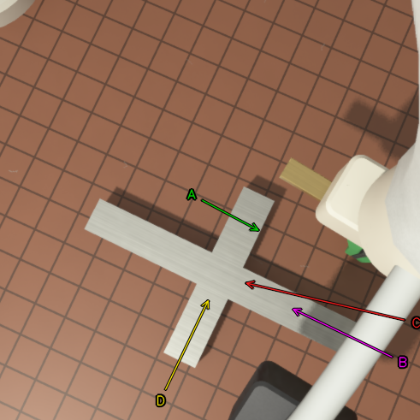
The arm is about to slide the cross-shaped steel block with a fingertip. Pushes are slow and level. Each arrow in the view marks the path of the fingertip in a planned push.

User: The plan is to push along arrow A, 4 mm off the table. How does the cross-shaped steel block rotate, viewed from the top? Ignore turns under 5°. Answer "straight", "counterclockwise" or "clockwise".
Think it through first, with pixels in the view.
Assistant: The push goes from (202, 200) to (257, 230).
In the view, it goes mostly right.
The center of mass is at (220, 275).
The push's line passes above the center of mass.
Pushing right, above the center of mass, turns it clockwise.
Answer: clockwise
